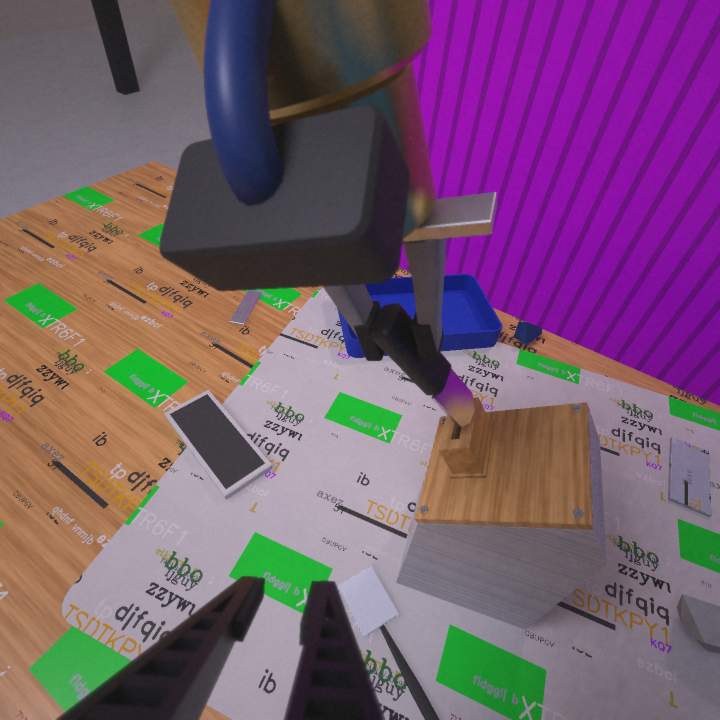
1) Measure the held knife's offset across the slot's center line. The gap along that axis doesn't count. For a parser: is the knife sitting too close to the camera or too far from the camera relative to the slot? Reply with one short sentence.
It is too close to the camera.
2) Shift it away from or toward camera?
Away
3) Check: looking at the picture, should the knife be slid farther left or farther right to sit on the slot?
Farther left
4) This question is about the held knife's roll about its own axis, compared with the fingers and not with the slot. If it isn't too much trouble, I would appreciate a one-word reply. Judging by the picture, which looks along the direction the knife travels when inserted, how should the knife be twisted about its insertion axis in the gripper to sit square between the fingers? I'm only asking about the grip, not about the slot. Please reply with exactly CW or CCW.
CCW
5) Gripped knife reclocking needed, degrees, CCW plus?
+10°
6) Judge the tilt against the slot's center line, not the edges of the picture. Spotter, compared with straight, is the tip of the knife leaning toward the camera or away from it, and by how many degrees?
Away from the camera, 6°
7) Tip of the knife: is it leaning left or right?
Right.
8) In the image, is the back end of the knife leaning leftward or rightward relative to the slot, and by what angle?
Leftward, 10°
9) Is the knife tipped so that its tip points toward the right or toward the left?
Its tip points toward the right.
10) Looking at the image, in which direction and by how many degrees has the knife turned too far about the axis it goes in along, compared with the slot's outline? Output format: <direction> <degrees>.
clockwise 13
